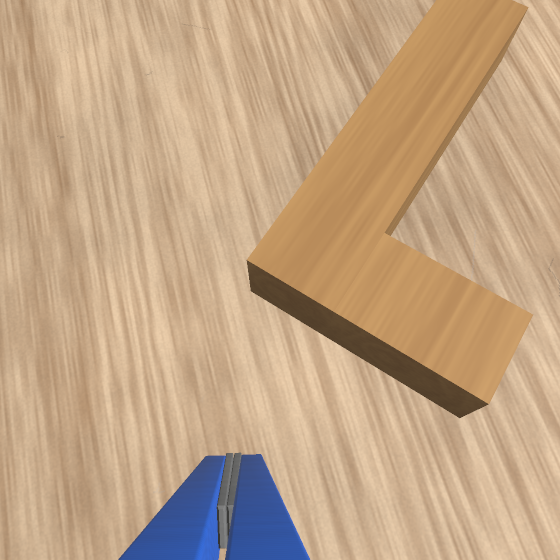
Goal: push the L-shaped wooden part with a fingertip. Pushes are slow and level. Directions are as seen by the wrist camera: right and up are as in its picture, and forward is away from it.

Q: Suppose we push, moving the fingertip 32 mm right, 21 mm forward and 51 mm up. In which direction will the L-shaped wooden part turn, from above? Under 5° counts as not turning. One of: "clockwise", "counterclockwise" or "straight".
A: straight

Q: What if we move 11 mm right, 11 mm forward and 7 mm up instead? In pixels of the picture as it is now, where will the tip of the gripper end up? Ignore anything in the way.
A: (282, 426)

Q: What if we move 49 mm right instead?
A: (444, 470)
